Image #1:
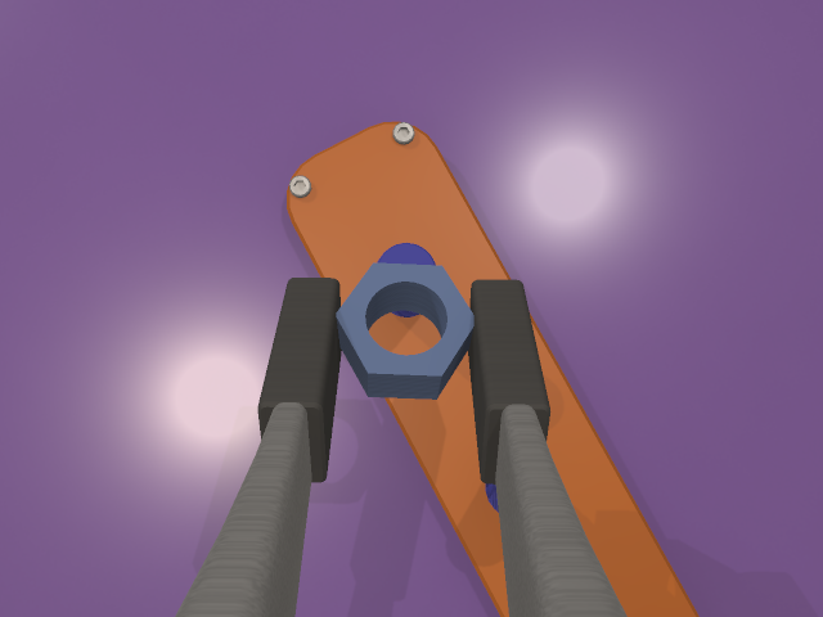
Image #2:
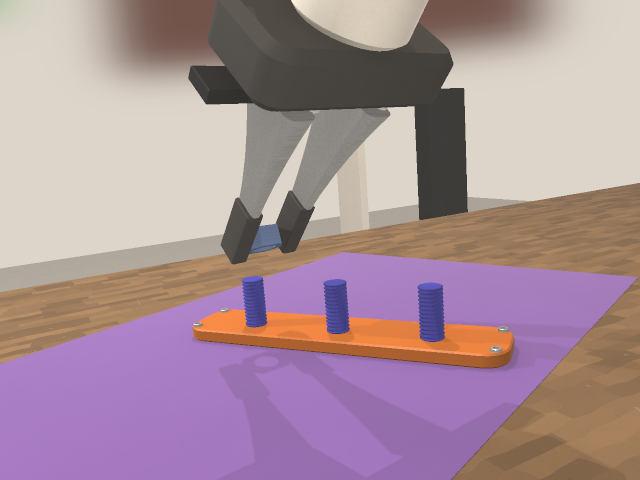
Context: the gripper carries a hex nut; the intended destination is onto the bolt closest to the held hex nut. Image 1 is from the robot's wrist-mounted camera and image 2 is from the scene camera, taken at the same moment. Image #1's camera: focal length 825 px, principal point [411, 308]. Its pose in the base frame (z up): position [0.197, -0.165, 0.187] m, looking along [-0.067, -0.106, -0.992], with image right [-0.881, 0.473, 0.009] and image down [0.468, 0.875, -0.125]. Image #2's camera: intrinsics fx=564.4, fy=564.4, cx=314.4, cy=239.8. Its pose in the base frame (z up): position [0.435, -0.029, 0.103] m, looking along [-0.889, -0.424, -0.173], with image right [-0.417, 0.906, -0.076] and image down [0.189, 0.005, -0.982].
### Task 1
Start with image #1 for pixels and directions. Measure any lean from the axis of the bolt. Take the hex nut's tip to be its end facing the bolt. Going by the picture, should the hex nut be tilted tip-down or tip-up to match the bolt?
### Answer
tip-up

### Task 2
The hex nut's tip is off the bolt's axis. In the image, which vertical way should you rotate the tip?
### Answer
Up

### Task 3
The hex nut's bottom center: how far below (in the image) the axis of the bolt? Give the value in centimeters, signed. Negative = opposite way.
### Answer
1.5
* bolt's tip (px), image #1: [406, 272]
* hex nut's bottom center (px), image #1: [403, 344]
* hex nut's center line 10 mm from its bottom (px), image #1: [406, 318]
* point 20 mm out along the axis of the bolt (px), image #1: [406, 252]
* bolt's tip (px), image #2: [252, 278]
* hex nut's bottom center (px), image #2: [263, 249]
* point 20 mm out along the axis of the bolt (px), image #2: [248, 242]
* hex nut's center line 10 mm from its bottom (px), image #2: [259, 230]
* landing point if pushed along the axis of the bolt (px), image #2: [266, 283]
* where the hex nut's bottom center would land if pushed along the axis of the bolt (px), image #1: [403, 352]

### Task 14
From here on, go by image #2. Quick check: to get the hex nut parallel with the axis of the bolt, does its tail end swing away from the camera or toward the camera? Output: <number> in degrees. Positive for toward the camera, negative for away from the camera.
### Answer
18.5

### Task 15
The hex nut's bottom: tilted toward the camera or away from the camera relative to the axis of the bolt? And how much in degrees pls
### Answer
toward, 18.5 degrees
